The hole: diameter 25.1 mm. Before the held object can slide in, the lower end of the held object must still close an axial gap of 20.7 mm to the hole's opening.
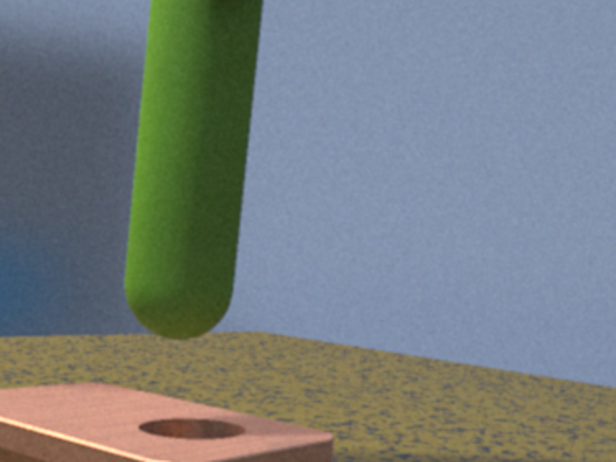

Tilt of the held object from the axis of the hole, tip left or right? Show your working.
Tip at (174, 338)
50 mm back along its center line: (195, 121)
If it were straight, that would be at (185, 119)
The difference has a component of 10.4 px right
At about 4.5 px/mm, that's 10.4 / 4.5 = 2.3 mm
Its tail end leans asin(2.3 / 50) = 3° that way, so its tip points left
=> left
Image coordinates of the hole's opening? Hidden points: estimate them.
(192, 428)
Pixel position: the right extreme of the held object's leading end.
(185, 339)
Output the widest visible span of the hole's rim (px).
108 px
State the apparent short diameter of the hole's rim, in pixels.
21 px
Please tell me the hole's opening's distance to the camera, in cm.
22.4 cm
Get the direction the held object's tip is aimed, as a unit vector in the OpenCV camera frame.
[-0.12, 0.99, 0.09]
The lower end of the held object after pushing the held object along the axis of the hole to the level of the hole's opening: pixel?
(170, 426)
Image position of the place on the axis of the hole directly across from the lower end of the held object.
(197, 340)
